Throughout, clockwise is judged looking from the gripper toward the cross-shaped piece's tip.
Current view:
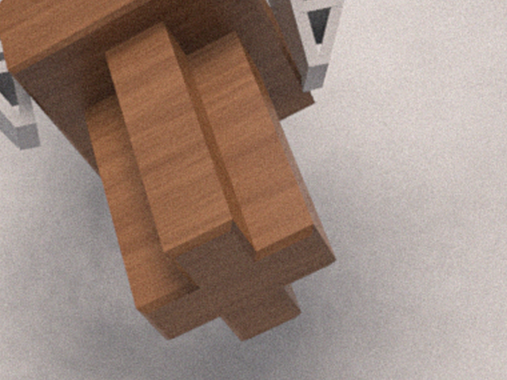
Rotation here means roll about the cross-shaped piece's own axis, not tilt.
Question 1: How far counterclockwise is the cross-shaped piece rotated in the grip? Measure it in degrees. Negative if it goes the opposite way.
-22.7
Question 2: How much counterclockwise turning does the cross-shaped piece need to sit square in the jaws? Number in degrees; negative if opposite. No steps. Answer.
+22.7
